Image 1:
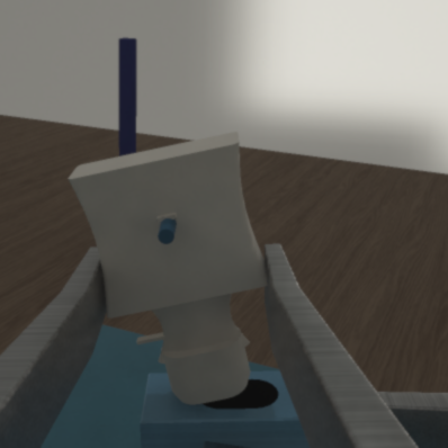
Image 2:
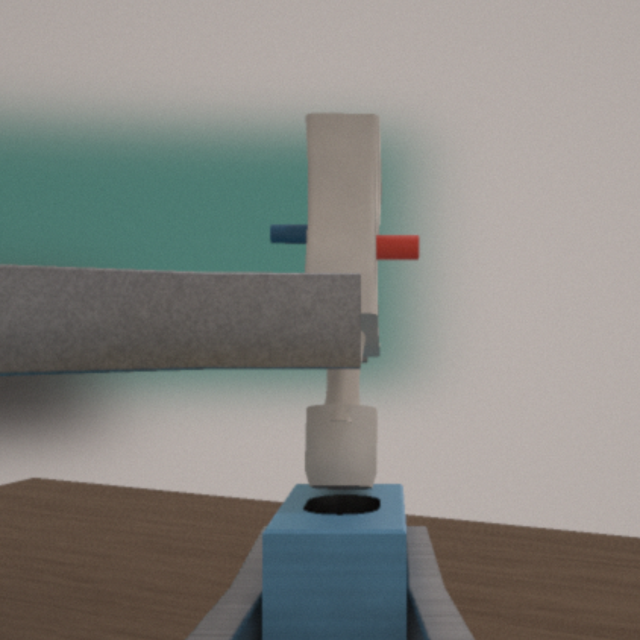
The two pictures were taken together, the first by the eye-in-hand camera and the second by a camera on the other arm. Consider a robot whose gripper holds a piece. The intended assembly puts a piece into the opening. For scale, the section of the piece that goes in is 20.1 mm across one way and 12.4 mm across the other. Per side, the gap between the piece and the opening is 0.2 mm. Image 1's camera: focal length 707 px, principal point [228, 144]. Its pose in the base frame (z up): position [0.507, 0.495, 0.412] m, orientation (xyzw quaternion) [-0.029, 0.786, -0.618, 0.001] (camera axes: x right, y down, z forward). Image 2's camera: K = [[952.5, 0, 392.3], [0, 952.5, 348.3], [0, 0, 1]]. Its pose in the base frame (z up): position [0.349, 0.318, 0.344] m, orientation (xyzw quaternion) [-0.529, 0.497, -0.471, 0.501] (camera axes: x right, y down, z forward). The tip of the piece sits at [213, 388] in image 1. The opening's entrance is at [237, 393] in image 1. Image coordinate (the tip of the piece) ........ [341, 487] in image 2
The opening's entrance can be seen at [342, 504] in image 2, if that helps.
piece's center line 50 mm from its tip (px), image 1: [167, 202]
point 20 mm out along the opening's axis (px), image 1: [237, 321]
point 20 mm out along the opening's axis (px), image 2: [342, 387]
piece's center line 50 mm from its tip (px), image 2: [346, 217]
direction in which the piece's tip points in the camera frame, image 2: [-0.01, 0.98, -0.19]
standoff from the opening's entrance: 2 mm
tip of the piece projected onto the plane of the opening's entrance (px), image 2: [341, 498]
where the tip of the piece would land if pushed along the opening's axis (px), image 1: [213, 395]
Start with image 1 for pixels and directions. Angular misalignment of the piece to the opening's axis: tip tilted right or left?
right
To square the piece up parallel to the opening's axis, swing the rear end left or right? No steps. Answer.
right
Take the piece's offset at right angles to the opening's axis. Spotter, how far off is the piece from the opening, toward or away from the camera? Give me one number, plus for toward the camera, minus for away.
+1 mm
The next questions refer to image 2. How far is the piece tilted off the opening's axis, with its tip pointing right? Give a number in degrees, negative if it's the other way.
-1
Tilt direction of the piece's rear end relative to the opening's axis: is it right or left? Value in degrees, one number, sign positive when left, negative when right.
-1
